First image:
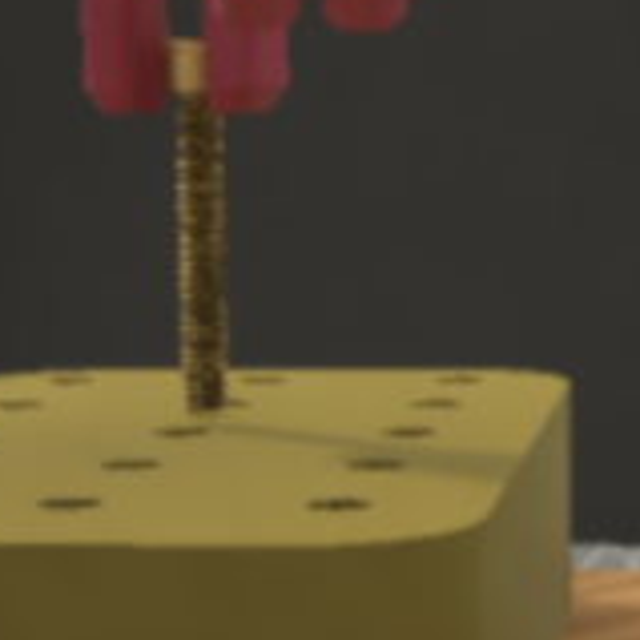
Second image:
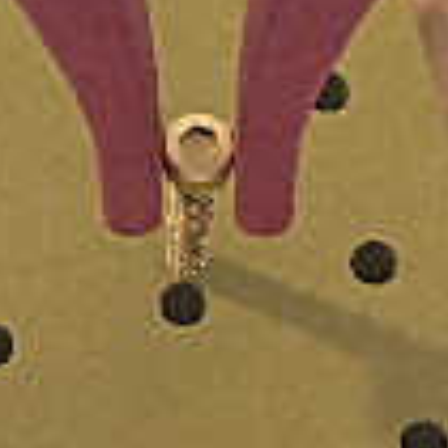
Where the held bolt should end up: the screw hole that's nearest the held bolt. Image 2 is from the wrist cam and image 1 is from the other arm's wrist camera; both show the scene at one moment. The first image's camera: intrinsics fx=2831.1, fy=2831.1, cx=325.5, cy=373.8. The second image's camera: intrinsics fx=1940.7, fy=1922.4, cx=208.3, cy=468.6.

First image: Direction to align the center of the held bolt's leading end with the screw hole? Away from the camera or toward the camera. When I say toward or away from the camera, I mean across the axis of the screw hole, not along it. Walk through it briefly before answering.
The first image: lower end at [205, 412], screw hole at [181, 432]
The second image: lower end at [185, 258], screw hole at [183, 304]
Let g be the gap along the axis, d the offset away from the first image's camera, and s the offset to the right in the first image
s ≈ 2.1 mm
In the first image it looks 1.7 mm out along the axis: 0.99 g + 0.13 d = 1.7
In the second image it looks 4.5 mm out along the axis: 0.36 g + 0.86 d + 0.36 s = 4.5
Solving: g = 1.2 mm, d = 3.8 mm
Final answer: toward
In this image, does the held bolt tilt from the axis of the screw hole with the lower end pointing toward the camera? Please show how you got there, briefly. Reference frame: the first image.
If it were straight, the held bolt would be seen about 83° from end-on
It's seen about 77° from end-on
Its rear end leans 83 - 77 = 6° toward the camera, so its lower end points away from the camera
Final answer: no
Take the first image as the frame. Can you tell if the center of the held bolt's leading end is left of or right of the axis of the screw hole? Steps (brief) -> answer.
Lower end at [205, 412], screw hole at [181, 432]
Gap along the axis ≈ 1.2 mm
Pushed straight in, it lands at [206, 425]
Its miss has a component of 24.6 px right
Scale that way ≈ 11.74 px/mm
Offset = 24.6 / 11.74 = 2.1 mm
Final answer: right
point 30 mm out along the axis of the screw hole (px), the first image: [172, 75]
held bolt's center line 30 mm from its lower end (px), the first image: [198, 62]
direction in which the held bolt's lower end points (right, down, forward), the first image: [0.01, 0.98, 0.21]
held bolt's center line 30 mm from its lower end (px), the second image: [198, 151]
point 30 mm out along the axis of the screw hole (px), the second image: [178, 174]
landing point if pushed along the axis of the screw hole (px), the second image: [186, 262]
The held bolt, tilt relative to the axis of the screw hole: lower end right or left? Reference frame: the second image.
left
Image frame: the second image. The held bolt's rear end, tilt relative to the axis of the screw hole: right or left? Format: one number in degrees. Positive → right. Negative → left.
+2
